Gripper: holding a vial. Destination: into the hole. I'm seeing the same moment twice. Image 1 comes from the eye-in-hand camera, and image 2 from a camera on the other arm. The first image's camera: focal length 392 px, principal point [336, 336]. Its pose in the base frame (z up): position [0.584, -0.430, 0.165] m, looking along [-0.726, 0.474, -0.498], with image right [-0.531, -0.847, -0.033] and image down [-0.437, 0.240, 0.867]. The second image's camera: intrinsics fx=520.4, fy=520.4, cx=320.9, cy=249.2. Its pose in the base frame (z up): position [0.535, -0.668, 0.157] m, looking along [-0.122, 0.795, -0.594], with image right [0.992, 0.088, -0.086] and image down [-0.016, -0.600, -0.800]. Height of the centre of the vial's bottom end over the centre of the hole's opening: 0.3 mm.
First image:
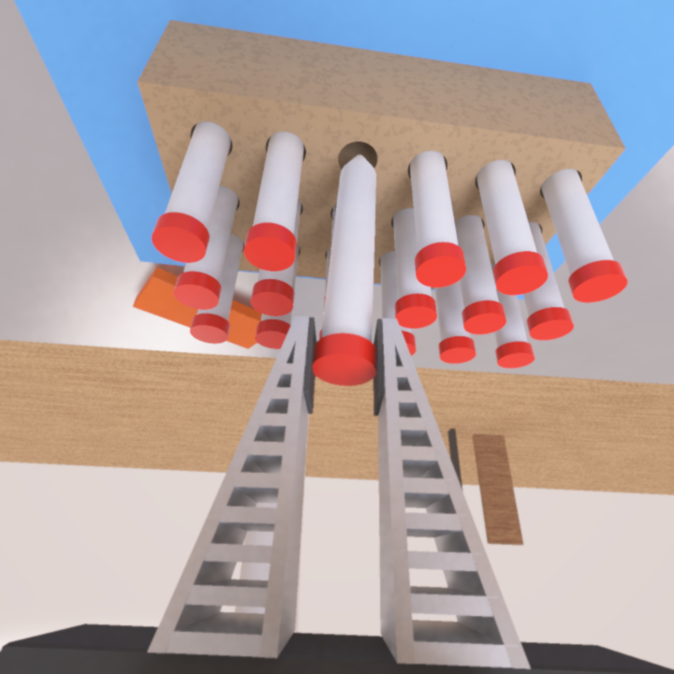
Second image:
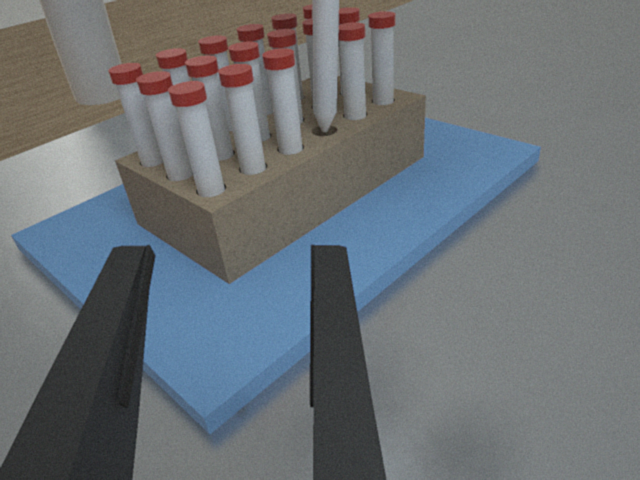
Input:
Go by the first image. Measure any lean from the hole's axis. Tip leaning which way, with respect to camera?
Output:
Away from the camera.

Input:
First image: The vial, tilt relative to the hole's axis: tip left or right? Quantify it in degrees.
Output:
Right, 2 deg
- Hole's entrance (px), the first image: [357, 159]
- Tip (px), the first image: [359, 158]
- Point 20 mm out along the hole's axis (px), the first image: [357, 195]
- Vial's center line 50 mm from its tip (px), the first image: [352, 248]
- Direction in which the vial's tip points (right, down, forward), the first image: [0.07, -0.82, 0.57]
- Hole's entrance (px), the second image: [324, 130]
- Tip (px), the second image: [324, 130]
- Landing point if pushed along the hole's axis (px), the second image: [324, 131]
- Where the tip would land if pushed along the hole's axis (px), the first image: [359, 158]

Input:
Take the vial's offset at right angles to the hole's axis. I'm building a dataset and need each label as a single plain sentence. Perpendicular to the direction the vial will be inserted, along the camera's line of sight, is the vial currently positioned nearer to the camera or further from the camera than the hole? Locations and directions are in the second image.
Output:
It is positioned nearer to the camera.

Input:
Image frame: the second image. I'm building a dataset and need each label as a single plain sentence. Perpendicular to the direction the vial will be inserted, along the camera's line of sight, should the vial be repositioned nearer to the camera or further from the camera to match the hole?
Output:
It should be repositioned further from the camera.
